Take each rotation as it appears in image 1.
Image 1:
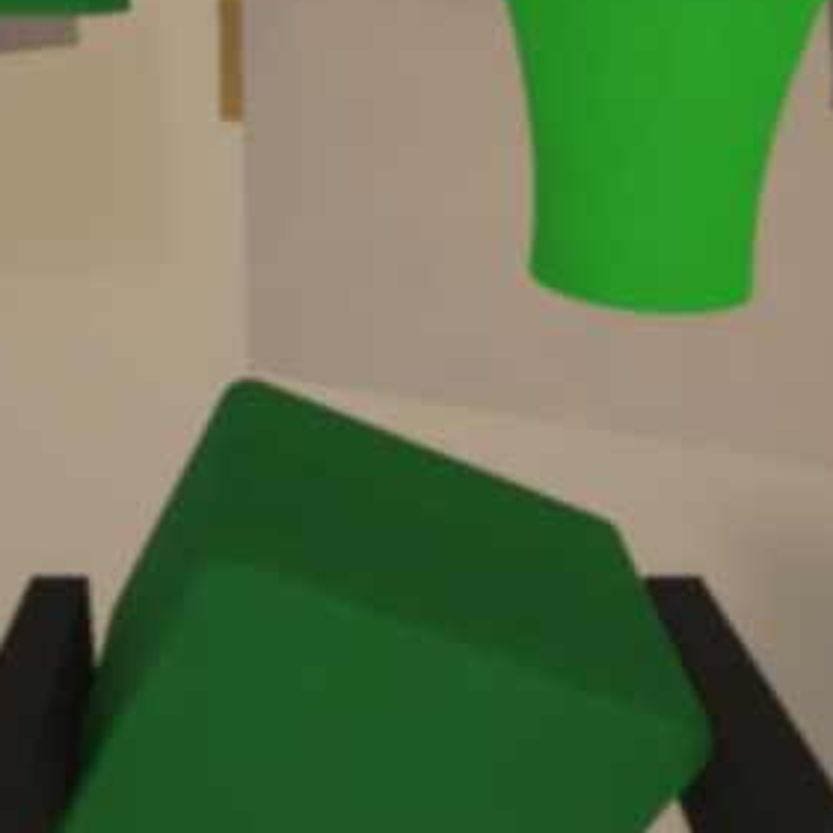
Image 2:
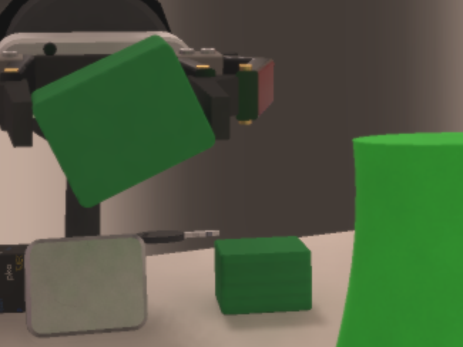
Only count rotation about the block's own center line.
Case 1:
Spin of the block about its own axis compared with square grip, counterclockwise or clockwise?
clockwise
